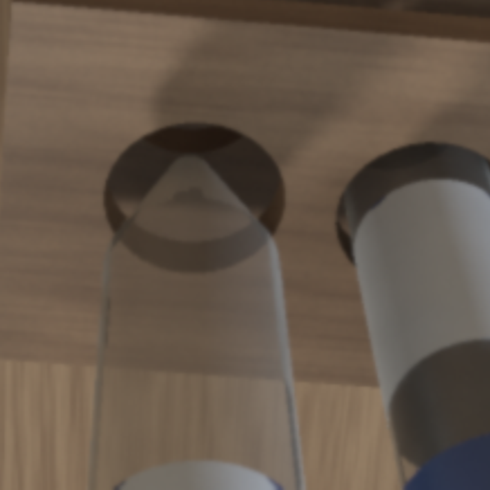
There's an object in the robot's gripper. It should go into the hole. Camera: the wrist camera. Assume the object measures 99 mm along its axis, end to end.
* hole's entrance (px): [194, 199]
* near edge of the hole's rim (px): [192, 122]
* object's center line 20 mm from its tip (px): [192, 293]
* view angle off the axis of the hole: 38 degrees
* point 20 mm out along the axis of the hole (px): [197, 322]
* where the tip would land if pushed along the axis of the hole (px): [189, 164]
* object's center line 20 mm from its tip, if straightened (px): [192, 293]
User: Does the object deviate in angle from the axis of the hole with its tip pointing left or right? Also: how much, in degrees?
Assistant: 0 degrees
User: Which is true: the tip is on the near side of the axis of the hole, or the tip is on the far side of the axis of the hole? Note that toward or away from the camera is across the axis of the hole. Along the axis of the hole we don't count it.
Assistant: near side
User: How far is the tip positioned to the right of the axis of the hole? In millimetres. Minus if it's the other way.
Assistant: -0.5
